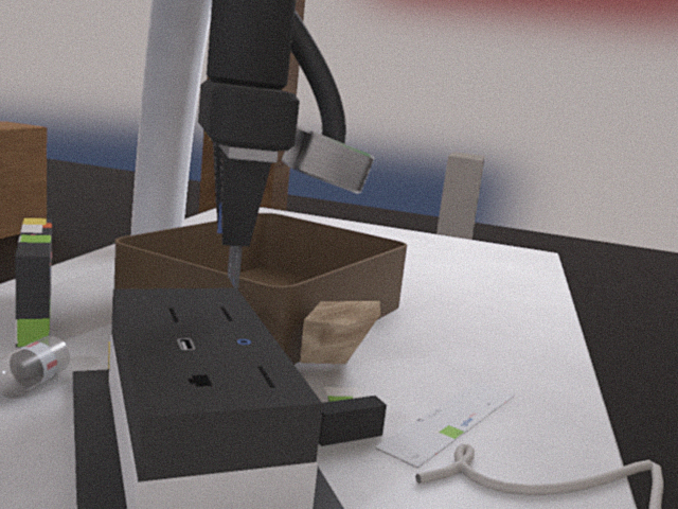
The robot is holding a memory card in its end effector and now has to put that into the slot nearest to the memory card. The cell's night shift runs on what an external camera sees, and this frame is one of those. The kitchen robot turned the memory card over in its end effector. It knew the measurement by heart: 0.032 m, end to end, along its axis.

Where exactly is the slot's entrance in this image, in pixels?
(226, 313)
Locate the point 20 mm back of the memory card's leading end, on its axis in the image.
(235, 248)
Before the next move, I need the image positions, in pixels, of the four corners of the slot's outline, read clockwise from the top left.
(219, 306), (224, 306), (233, 321), (228, 321)
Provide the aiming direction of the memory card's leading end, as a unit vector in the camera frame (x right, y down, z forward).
[-0.12, 0.96, 0.27]
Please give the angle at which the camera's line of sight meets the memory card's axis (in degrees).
71°
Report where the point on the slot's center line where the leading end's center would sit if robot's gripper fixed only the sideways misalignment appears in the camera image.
(228, 282)
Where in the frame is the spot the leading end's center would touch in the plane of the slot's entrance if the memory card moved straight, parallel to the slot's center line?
(230, 313)
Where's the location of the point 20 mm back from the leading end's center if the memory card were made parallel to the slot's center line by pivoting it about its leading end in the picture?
(235, 248)
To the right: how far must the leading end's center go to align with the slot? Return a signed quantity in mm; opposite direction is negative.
-2.4
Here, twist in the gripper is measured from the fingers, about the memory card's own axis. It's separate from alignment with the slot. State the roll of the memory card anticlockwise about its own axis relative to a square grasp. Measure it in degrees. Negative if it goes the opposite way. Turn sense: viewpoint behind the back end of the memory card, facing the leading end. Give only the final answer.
4
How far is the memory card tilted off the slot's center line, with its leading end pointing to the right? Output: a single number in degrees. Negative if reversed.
-1
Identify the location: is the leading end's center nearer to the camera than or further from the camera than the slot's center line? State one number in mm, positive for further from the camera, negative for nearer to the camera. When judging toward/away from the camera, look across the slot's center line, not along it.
0.7
